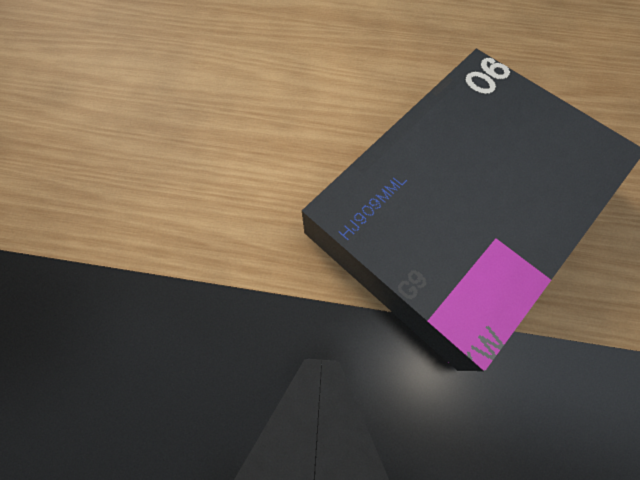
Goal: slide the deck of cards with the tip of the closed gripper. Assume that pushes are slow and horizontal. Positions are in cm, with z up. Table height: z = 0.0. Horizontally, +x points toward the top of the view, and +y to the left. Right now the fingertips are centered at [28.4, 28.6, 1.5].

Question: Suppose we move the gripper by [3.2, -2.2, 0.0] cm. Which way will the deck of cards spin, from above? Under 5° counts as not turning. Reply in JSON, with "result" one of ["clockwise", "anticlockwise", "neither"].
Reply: {"result": "neither"}

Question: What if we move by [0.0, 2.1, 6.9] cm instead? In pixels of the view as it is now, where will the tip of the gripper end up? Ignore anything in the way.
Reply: [88, 360]

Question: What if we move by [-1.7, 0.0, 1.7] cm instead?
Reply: [321, 450]
